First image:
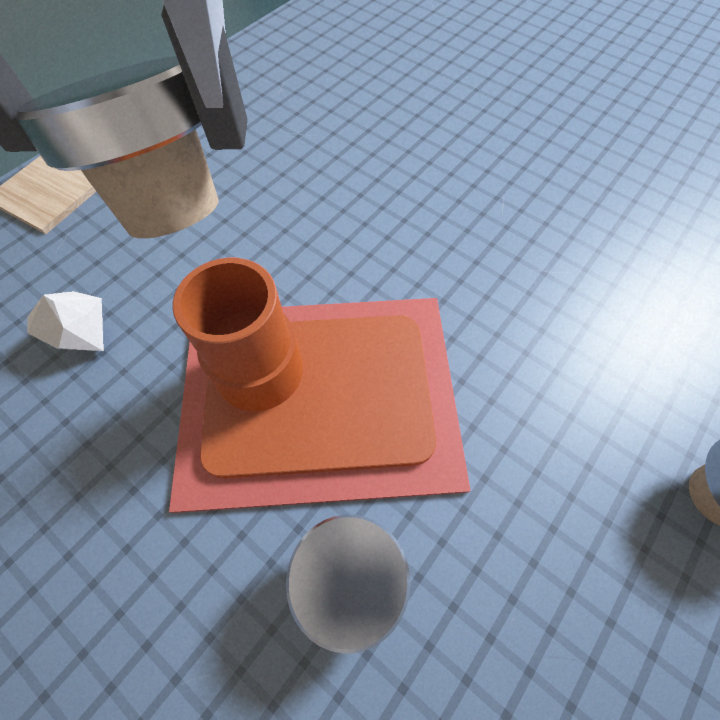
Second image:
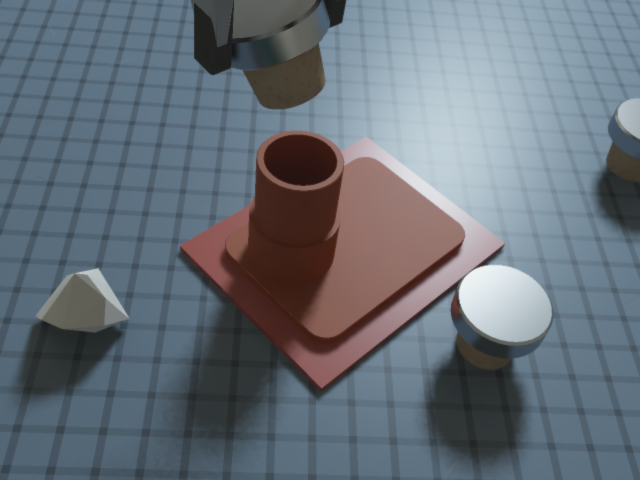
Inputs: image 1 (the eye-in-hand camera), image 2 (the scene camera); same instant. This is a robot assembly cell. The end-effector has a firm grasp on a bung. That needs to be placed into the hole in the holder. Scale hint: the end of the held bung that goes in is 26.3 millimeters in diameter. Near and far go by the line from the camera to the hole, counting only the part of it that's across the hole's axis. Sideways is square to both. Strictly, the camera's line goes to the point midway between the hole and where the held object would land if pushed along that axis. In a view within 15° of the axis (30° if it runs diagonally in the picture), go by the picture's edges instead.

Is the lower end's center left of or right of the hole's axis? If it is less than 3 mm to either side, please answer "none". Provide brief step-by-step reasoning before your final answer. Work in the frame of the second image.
Lower end at [291, 89], hole at [300, 159]
Gap along the axis ≈ 32.1 mm
Pushed straight in, it lands at [286, 159]
Its miss has a component of 14.3 px left
Scale that way ≈ 2.74 px/mm
Offset = 14.3 / 2.74 = 5.2 mm
Answer: Left
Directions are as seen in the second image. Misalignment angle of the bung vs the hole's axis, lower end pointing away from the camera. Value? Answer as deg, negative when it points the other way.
-7
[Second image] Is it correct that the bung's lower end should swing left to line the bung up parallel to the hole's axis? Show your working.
Lower end at [291, 89]
20 mm back along its center line: [273, 35]
If it were straight, that would be at [295, 37]
The difference has a component of 23.3 px left
At about 3.2 px/mm, that's 23.3 / 3.2 = 7.3 mm
Its tail end leans asin(7.3 / 20) = 21° that way, so its lower end points right
Answer: Yes
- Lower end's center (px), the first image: [173, 214]
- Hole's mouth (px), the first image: [224, 297]
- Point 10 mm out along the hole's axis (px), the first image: [215, 277]
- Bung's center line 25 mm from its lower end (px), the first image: [116, 104]
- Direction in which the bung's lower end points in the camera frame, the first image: [0.20, 0.71, 0.68]
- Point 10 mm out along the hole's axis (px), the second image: [302, 138]
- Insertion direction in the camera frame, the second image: [-0.09, 0.64, 0.76]
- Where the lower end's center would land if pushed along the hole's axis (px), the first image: [212, 289]
